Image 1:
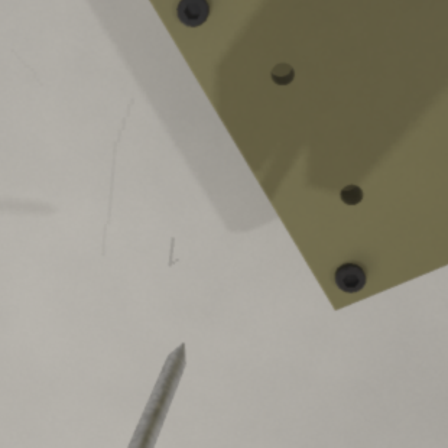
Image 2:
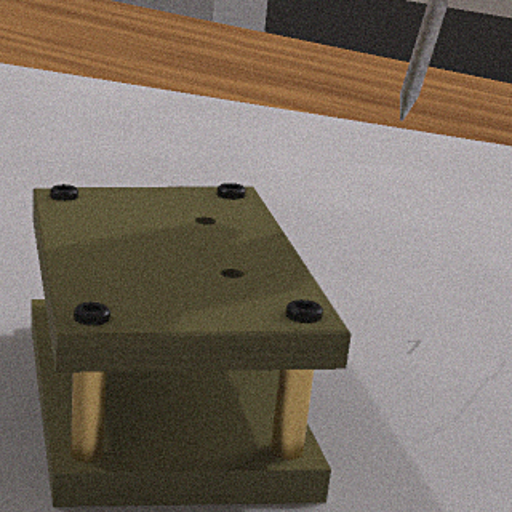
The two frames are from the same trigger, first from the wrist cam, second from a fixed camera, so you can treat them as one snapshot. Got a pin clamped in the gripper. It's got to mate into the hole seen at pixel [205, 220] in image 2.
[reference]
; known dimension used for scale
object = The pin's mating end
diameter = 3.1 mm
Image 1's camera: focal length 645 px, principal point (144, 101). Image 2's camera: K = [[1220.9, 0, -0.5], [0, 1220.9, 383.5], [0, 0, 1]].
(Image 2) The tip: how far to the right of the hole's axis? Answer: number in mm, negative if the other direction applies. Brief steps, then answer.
Tip at (401, 120), hole at (205, 220)
Gap along the axis ≈ 16.7 mm
Pushed straight in, it lands at (387, 213)
Its miss has a component of 179.7 px right
Scale that way ≈ 5.8 px/mm
Offset = 179.7 / 5.8 = 31.0 mm
Answer: 31.0
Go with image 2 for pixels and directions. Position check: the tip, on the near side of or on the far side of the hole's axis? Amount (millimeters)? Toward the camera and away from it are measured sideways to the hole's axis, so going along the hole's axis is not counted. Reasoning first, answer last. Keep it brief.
Image 2: tip at (401, 120), hole at (205, 220)
Image 1: tip at (183, 343), hole at (351, 195)
Let g be the gap along the axis, d the offset away from image 2's camera, and s the offset to the right in image 2
s ≈ 31.0 mm
In image 2 it looks 19.0 mm out along the axis: 0.94 g + 0.34 d - 0.03 s = 19.0
In image 1 it looks 14.6 mm out along the axis: 0.44 g + 0.89 d - 0.11 s = 14.6
Solving: g = 16.9 mm, d = 11.9 mm
Answer: Far side, 11.9 mm
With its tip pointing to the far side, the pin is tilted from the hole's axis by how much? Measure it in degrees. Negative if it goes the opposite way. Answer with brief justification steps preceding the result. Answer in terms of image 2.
Tip at (401, 120)
10 mm back along its center line: (418, 64)
If it were straight, that would be at (410, 62)
The difference has a component of 1.0 px to the near side
At about 1.35 px/mm, that's 1.0 / 1.35 = 0.7 mm
Its tail end leans asin(0.7 / 10) = 4° that way, so its tip points to the far side
Answer: 4
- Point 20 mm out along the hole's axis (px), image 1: (373, 255)
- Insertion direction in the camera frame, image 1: [0.15, -0.28, 0.95]
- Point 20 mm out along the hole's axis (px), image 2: (214, 107)
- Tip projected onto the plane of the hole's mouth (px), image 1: (192, 285)
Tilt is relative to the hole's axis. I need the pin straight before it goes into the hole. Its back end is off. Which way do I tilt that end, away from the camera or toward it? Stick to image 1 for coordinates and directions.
Away from the camera.
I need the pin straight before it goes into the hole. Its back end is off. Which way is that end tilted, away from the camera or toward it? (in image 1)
Toward the camera.
